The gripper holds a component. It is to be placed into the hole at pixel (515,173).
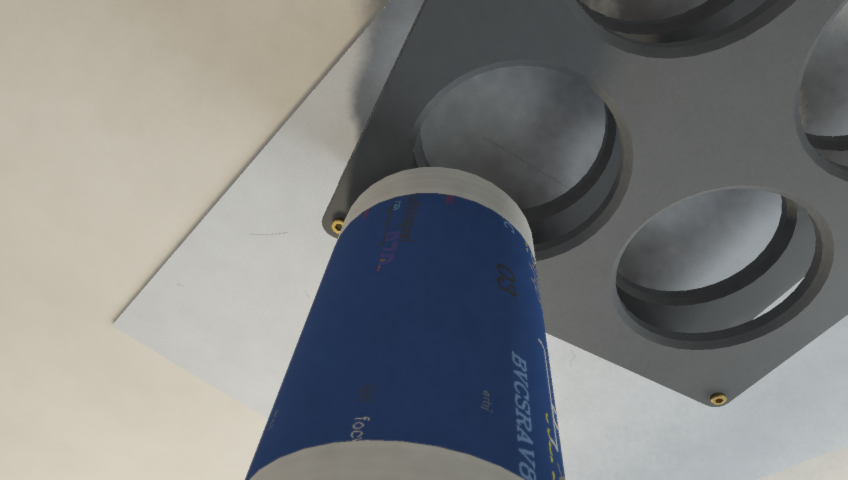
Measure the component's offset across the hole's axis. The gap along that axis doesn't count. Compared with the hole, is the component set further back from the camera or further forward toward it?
Further back
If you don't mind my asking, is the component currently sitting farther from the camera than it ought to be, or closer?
farther
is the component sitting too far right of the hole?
no
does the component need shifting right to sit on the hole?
yes
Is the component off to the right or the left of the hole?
It's off to the left.
